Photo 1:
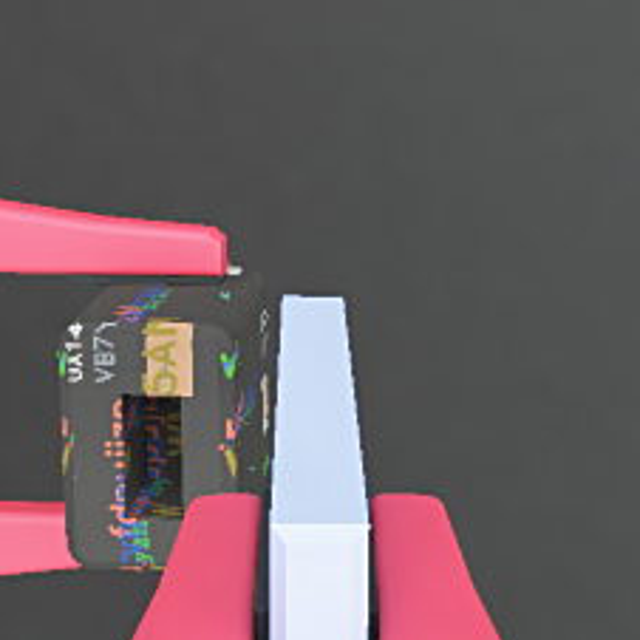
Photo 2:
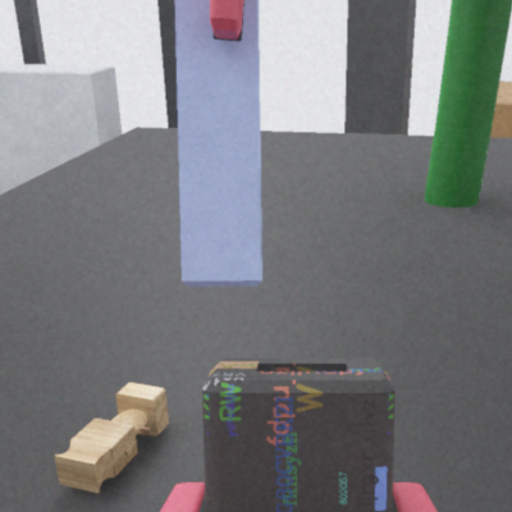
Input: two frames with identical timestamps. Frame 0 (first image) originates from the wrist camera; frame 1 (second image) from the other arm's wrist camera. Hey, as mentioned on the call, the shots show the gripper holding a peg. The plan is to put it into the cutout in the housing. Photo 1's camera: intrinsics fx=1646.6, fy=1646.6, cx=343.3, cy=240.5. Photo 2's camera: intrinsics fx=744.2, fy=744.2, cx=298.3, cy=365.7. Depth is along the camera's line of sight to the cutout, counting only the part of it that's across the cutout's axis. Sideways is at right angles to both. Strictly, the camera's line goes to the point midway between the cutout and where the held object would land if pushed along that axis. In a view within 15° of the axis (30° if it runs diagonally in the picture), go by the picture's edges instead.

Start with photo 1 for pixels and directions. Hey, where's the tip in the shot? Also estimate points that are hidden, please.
(312, 360)
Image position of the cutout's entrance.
(152, 457)
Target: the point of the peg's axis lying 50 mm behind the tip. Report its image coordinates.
(315, 510)
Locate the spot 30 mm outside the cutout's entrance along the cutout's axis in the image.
(100, 546)
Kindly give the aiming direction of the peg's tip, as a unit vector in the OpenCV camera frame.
[-0.02, -0.18, 0.98]
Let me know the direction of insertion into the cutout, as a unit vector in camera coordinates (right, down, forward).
[0.07, -0.18, 0.98]
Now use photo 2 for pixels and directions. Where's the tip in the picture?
(223, 286)
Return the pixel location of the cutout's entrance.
(301, 367)
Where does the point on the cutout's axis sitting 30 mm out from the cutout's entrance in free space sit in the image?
(302, 192)
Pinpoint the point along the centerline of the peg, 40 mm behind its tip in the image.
(219, 78)
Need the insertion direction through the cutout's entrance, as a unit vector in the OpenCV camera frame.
[0.00, 0.98, 0.21]
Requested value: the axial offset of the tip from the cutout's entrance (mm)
12 mm
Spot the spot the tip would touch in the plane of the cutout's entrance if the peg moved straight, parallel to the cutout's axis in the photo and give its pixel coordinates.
(224, 346)
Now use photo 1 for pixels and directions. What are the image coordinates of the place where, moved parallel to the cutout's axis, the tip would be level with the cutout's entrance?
(320, 334)
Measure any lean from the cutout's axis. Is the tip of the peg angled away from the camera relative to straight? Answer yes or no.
yes
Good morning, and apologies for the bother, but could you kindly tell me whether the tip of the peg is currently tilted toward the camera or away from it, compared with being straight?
Away
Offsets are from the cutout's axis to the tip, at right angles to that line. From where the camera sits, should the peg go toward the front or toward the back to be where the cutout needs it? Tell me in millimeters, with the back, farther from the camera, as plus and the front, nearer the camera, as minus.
+23 mm
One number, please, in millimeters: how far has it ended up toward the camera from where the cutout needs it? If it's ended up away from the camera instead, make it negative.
+23 mm
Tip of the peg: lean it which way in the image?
Right
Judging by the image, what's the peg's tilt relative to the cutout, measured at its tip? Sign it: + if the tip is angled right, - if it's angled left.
-4.6°
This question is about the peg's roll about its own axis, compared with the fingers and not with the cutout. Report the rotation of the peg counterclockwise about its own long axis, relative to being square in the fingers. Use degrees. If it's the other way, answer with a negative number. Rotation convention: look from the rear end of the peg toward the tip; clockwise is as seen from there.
-0.4
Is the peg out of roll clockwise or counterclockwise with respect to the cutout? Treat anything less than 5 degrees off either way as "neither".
neither
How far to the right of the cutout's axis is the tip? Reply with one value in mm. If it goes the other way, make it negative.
12
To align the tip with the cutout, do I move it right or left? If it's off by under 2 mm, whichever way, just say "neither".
left
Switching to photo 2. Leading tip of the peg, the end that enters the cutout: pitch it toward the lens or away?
Away
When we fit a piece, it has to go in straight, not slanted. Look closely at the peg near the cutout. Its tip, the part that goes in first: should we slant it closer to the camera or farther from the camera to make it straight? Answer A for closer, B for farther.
B
